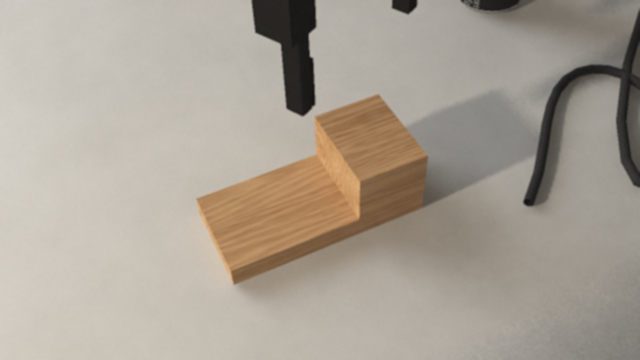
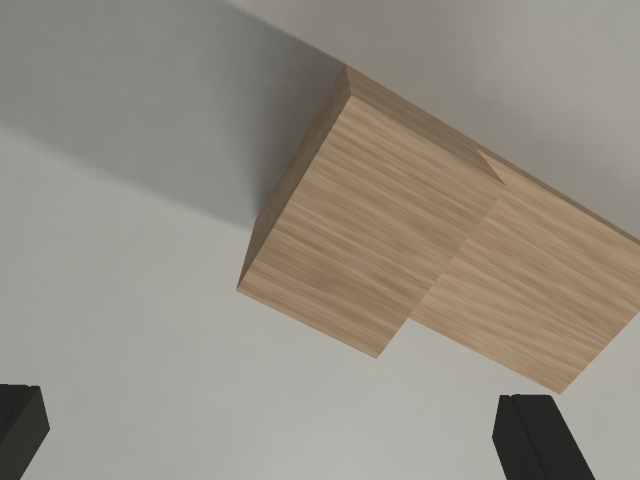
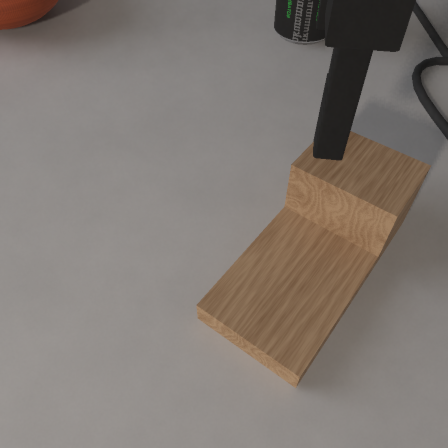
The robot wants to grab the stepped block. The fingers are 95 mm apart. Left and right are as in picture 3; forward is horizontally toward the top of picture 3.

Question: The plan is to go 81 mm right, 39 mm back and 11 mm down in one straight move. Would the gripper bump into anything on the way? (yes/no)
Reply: no
